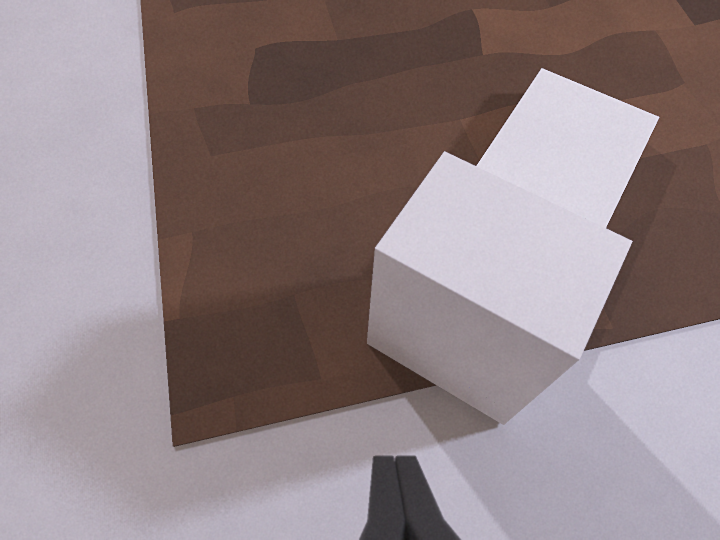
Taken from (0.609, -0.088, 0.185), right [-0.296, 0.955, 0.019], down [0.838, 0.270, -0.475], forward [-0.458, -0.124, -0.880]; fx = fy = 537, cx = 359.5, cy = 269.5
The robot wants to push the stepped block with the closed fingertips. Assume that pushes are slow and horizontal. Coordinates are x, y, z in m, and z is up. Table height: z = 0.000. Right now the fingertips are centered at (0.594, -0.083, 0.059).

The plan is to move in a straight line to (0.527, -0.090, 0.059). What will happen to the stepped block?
It slides, and turns clockwise by about 10° (seen from above).

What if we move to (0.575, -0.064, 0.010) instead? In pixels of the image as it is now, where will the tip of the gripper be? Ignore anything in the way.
(457, 468)

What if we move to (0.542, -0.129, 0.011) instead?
(296, 313)

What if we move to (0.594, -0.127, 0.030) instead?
(230, 451)
